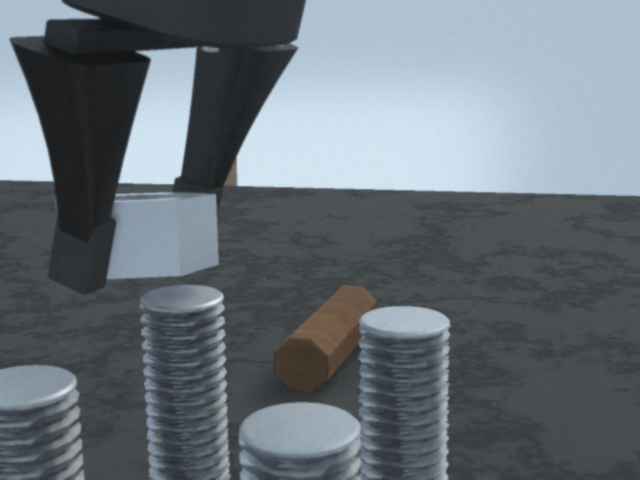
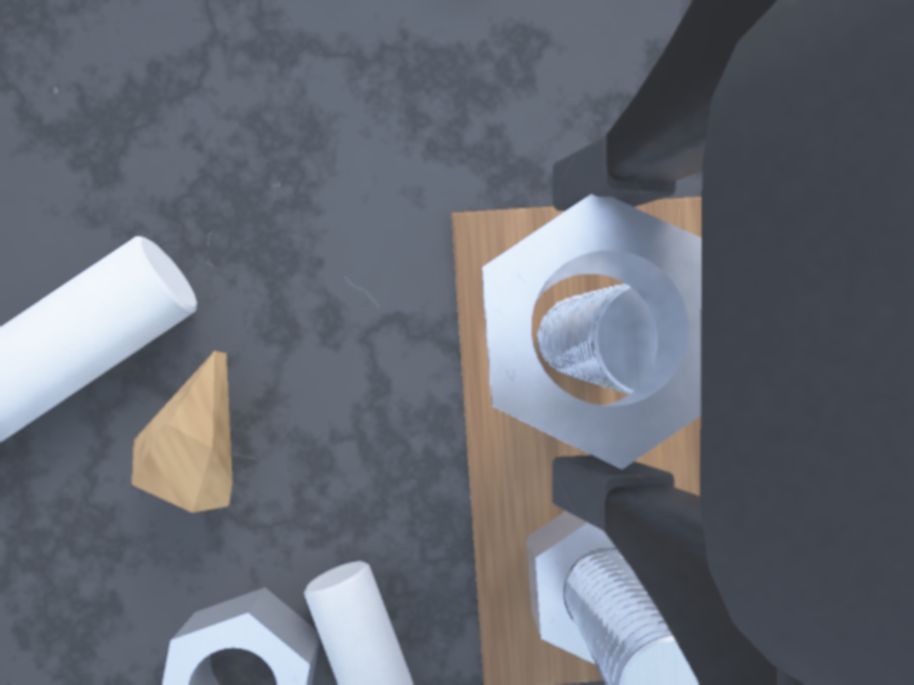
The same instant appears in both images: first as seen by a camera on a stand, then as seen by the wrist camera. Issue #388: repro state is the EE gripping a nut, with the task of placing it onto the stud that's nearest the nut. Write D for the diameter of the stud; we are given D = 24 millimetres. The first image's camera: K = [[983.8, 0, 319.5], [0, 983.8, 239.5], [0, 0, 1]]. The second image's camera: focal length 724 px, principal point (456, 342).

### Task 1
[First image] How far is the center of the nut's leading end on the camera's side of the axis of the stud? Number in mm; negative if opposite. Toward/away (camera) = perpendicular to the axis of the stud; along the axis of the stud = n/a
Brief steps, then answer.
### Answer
The first image: leading end at (139, 269), stud at (181, 295)
The second image: leading end at (590, 339), stud at (653, 338)
Let g be the gap along the axis, d the offset away from the first image's camera, and s the offset to the right in the first image
s ≈ -11.3 mm
In the first image it looks 8.1 mm out along the axis: 0.96 g + 0.28 d + 0.01 s = 8.1
In the second image it looks 0.4 mm across the axis (down is positive): -0.81 d - 0.59 s = 0.4
Solving: g = 6.3 mm, d = 7.7 mm
Final answer: -7.7
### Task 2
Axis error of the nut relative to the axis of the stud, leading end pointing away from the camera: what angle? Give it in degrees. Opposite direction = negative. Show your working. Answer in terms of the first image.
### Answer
If it were straight, the nut would be seen about 76° from end-on
It's seen about 83° from end-on
Its tail end leans 83 - 76 = 7° away from the camera, so its leading end points toward the camera
Final answer: -7
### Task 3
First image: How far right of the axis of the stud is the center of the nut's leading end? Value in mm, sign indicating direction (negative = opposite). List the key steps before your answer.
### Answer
Leading end at (139, 269), stud at (181, 295)
Gap along the axis ≈ 6.2 mm
Pushed straight on, it lands at (141, 290)
Its miss has a component of 40.5 px left
Scale that way ≈ 3.6 px/mm
Offset = 40.5 / 3.6 = 11.2 mm
Final answer: -11.2
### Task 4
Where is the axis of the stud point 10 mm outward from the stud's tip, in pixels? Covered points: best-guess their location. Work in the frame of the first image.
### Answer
(180, 260)
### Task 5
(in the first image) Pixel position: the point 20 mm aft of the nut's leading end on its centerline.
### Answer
(136, 198)
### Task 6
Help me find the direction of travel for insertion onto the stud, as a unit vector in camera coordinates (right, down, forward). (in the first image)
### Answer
[0.01, 0.97, 0.23]
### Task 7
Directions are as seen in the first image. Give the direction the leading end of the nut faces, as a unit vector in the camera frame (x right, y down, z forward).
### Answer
[0.03, 0.99, 0.11]
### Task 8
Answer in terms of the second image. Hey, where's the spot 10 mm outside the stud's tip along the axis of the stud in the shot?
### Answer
(669, 338)
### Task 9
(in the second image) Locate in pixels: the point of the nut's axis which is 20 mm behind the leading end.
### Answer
(609, 327)
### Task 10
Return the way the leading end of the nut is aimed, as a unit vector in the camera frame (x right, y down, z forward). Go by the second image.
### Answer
[0.04, 0.09, 1.00]
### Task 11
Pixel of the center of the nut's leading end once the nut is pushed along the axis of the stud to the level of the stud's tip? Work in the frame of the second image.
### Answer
(583, 339)
